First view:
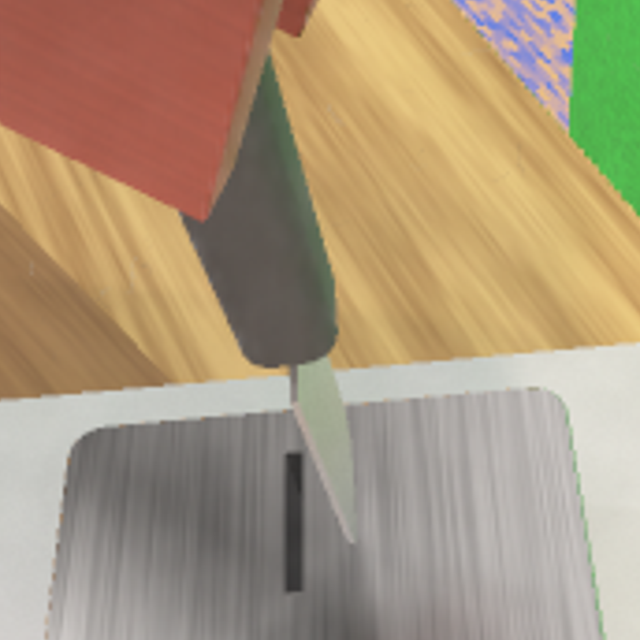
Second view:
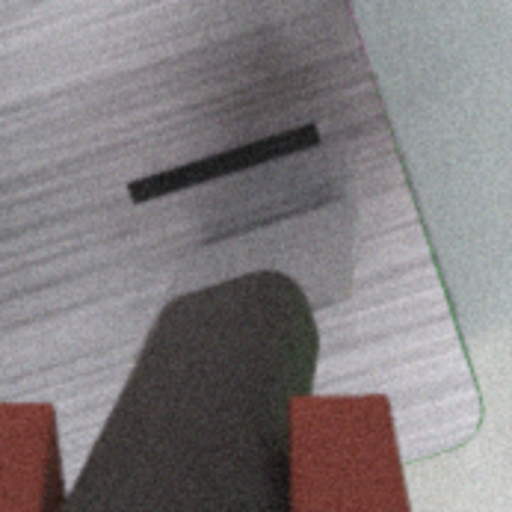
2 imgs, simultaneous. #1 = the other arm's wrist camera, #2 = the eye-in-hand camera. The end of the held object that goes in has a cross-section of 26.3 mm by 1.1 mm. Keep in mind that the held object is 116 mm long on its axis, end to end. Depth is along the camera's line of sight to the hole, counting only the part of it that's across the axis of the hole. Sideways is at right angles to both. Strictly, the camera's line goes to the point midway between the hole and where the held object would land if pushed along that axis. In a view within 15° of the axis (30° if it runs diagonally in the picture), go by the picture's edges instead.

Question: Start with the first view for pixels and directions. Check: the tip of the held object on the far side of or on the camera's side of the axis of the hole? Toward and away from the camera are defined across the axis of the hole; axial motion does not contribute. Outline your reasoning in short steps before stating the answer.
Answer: The first view: tip at (353, 492), hole at (294, 519)
The second view: tip at (274, 225), hole at (223, 163)
Let g be the gap along the axis, d the offset away from the first view's camera, and s the offset to the right in the first view
s ≈ 11.4 mm
In the first view it looks 0.8 mm out along the axis: 0.53 g + 0.85 d - 0.05 s = 0.8
In the second view it looks 6.7 mm out along the axis: 0.23 g - 0.72 d + 0.65 s = 6.7
Solving: g = 0.7 mm, d = 1.2 mm
So: far side

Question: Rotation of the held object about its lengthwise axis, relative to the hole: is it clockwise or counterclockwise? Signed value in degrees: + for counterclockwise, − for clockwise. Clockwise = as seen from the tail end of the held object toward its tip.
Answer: 1

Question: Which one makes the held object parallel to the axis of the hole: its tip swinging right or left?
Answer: left
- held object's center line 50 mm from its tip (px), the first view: (289, 316)
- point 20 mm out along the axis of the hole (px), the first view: (269, 457)
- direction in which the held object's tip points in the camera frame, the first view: [0.05, 0.44, 0.90]
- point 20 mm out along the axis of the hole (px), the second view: (214, 197)
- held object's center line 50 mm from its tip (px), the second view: (238, 334)
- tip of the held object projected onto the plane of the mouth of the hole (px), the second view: (274, 224)
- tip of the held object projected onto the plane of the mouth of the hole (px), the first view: (353, 494)

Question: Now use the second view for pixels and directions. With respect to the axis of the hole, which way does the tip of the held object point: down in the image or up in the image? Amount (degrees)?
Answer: down, 1 degree

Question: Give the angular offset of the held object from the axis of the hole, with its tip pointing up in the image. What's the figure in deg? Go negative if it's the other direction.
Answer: -1
